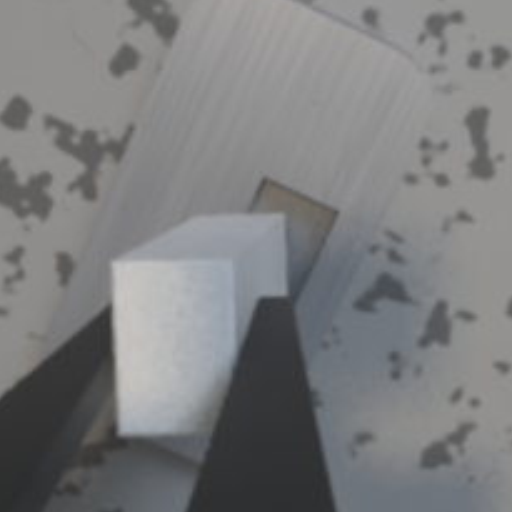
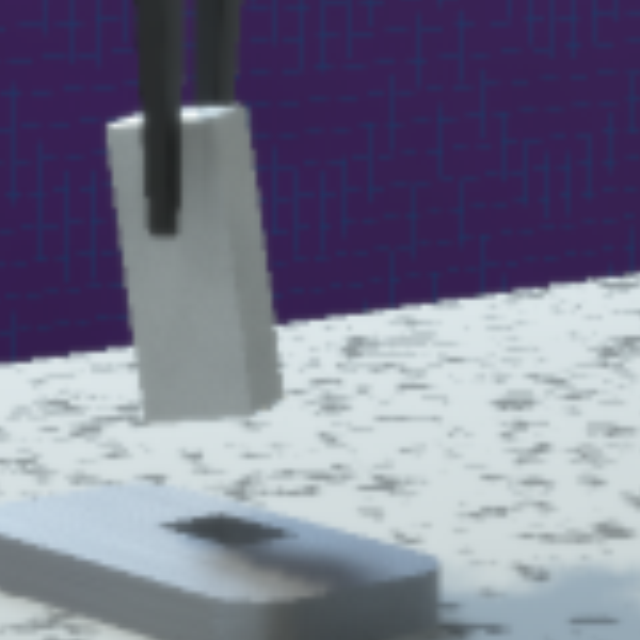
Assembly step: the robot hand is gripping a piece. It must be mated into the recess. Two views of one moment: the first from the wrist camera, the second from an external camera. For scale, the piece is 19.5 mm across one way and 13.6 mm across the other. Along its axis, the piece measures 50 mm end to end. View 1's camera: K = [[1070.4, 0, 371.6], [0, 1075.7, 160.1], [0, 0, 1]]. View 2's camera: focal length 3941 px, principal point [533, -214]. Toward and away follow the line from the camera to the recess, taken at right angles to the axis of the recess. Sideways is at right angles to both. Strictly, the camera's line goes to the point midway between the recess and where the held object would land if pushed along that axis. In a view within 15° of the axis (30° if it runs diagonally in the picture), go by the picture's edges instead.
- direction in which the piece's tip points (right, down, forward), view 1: [0.03, -0.05, 1.00]
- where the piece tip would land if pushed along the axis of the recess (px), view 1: [257, 241]
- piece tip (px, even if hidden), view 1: [243, 276]
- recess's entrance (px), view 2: [227, 529]
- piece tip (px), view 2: [215, 413]
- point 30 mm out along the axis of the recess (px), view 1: [259, 301]
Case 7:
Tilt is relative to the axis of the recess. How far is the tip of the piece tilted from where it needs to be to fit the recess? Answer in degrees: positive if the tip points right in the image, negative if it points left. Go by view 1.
+5°
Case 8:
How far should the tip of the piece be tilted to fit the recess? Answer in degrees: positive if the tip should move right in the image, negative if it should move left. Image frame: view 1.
-5°
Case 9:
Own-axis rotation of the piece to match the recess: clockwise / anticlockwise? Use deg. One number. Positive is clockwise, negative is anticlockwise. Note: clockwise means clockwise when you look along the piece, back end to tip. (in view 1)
27
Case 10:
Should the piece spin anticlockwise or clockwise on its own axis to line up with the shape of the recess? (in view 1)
clockwise
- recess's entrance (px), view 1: [277, 245]
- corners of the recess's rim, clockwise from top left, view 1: [263, 176], [340, 211], [290, 313], [215, 279]
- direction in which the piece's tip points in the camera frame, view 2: [0.13, 0.99, 0.02]
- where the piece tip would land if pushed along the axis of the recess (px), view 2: [213, 533]
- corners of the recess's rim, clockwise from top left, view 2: [154, 525], [222, 513], [300, 534], [231, 547]
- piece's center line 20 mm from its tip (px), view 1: [221, 299]
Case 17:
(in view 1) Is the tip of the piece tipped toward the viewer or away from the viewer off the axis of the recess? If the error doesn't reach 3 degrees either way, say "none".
away
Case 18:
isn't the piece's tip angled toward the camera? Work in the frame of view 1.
no
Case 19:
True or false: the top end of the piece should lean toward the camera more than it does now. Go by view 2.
True
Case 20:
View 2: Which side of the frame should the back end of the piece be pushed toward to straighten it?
Right
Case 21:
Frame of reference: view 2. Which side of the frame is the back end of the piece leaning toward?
Left
